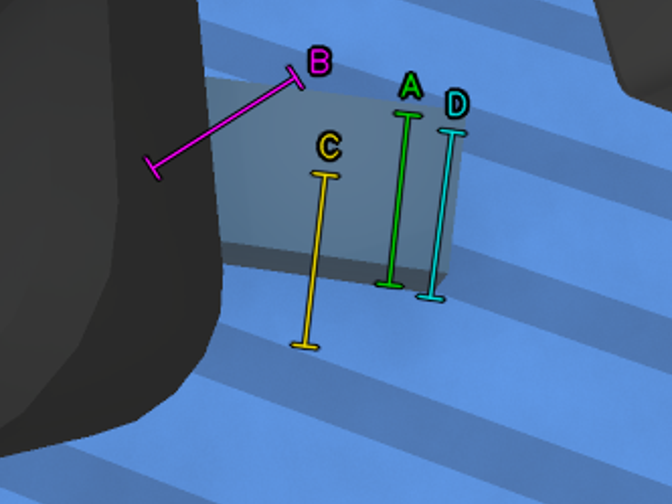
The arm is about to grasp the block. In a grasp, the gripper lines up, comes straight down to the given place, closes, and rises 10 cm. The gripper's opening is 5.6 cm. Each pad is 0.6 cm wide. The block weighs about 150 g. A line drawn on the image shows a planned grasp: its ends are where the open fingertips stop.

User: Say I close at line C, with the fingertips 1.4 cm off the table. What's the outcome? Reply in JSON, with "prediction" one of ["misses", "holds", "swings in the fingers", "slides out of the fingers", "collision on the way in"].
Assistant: {"prediction": "collision on the way in"}
